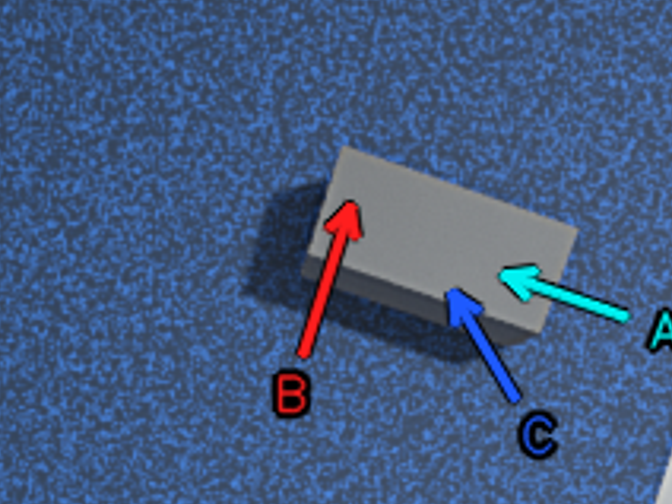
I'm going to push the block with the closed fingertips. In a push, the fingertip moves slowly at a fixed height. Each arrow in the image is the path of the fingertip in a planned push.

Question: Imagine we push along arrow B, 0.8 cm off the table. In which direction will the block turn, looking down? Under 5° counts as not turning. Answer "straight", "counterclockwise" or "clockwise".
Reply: clockwise
